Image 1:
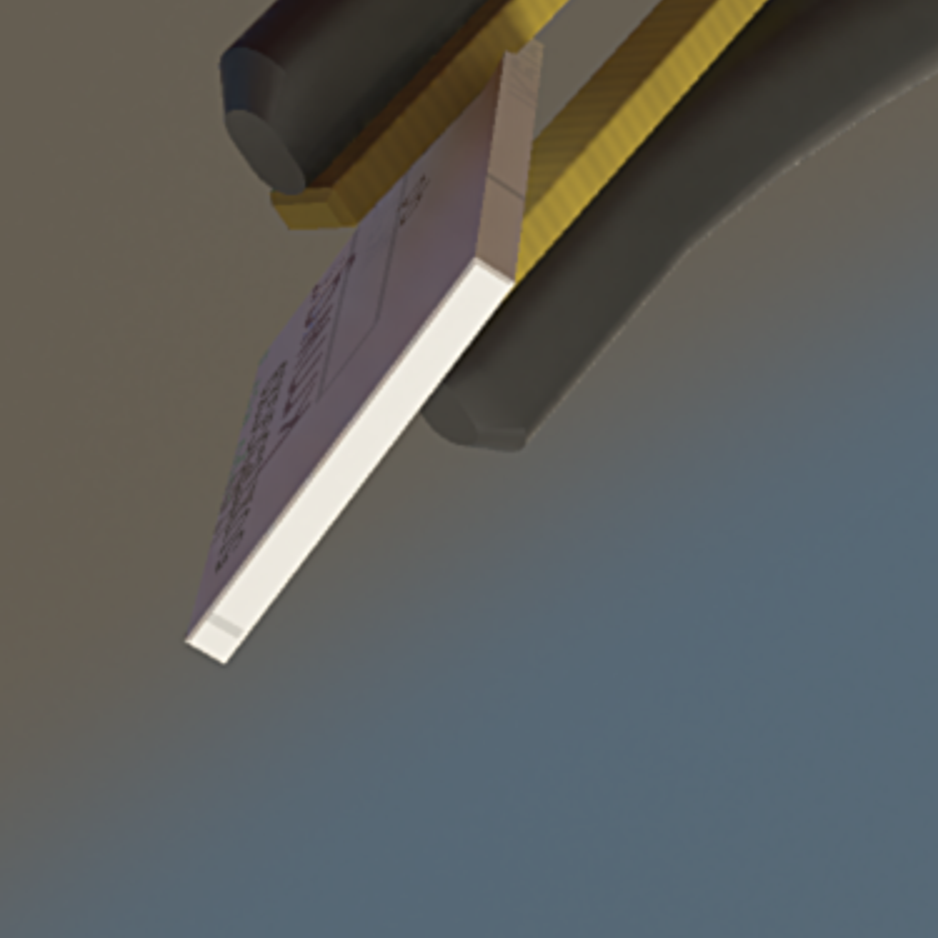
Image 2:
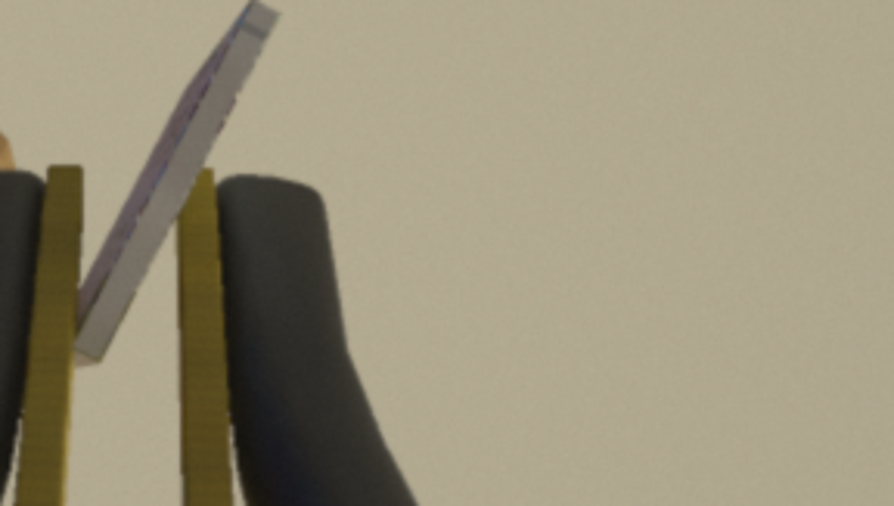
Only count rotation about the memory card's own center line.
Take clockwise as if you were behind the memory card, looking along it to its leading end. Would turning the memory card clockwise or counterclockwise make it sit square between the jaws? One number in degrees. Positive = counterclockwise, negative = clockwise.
26
